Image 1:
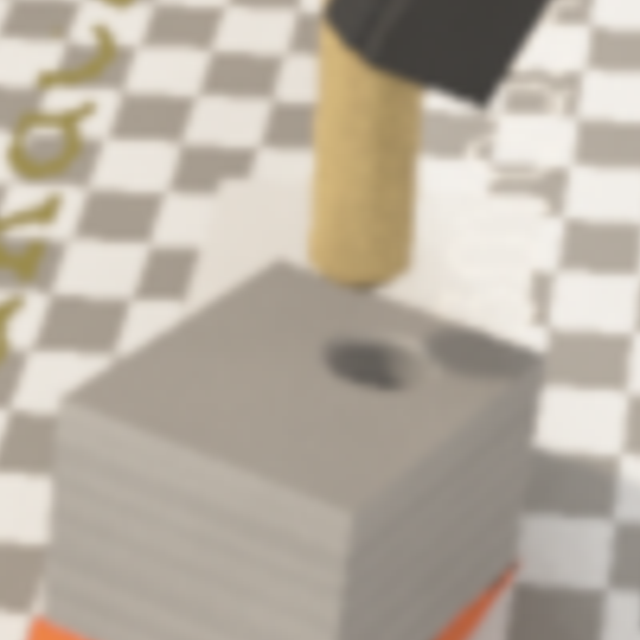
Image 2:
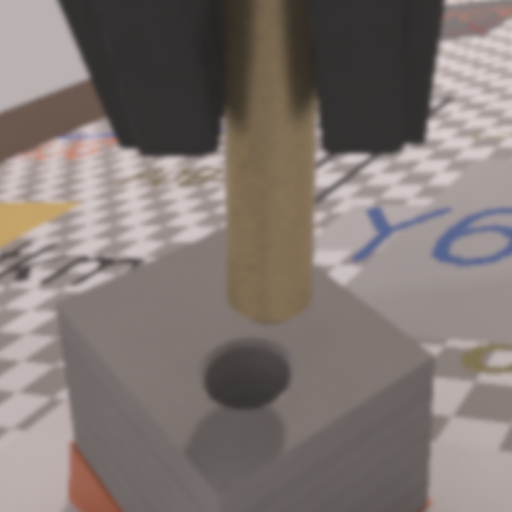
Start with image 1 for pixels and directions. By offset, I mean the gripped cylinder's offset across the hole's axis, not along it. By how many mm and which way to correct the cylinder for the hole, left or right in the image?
3 mm right

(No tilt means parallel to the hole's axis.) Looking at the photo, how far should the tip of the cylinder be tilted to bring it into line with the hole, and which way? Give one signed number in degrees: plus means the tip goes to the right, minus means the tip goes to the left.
-3°

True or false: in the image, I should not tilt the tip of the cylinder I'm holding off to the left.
False

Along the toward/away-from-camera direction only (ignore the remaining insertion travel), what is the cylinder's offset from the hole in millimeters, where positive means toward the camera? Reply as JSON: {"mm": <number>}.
{"mm": -2}

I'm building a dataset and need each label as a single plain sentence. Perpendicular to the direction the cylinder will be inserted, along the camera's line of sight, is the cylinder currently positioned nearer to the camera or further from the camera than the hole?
It is positioned further from the camera.
